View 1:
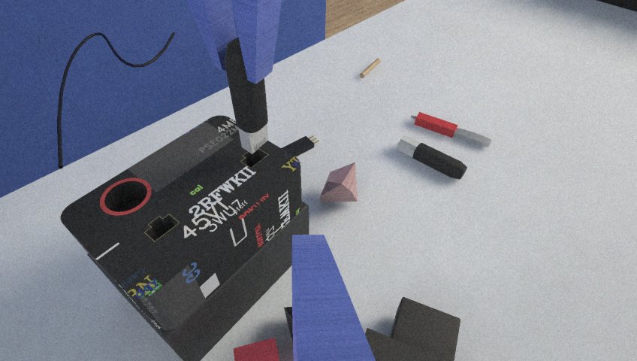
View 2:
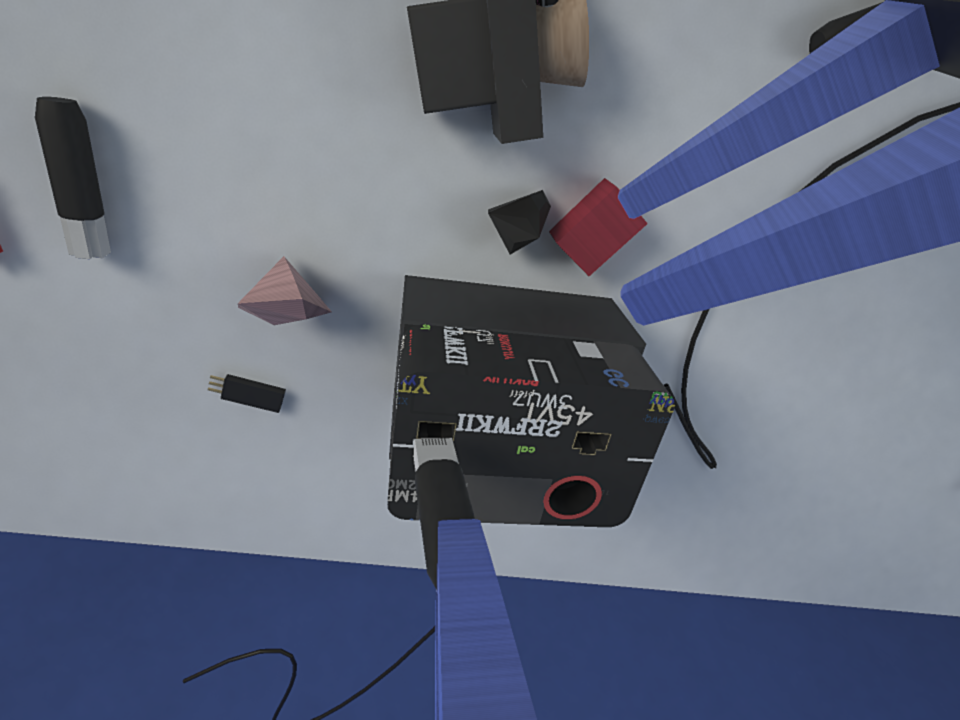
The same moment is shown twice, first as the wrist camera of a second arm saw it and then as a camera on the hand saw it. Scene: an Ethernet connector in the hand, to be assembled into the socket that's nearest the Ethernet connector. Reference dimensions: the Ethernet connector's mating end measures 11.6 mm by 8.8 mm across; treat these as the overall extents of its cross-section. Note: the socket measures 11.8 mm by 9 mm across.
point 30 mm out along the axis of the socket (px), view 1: [246, 108]
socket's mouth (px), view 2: [436, 431]
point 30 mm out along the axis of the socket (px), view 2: [439, 497]
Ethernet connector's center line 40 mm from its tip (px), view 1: [246, 77]
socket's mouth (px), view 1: [254, 158]
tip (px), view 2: [432, 447]
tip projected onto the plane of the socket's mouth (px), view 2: [432, 429]
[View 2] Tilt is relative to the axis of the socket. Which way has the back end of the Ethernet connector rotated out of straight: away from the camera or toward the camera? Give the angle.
Toward the camera, 6°
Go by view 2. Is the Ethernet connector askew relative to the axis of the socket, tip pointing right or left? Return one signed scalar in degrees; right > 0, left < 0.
-5
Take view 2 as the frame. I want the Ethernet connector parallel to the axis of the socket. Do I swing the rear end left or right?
left
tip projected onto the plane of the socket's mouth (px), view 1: [257, 156]
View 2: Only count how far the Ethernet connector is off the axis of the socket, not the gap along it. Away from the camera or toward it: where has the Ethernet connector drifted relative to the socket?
Toward it
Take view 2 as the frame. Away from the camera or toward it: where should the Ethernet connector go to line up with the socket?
Away from it
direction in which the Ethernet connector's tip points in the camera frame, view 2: [-0.19, -0.41, 0.89]
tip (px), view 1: [255, 143]
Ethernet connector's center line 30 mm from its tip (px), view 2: [445, 510]
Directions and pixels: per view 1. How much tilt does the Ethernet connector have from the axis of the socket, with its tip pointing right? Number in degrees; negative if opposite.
0
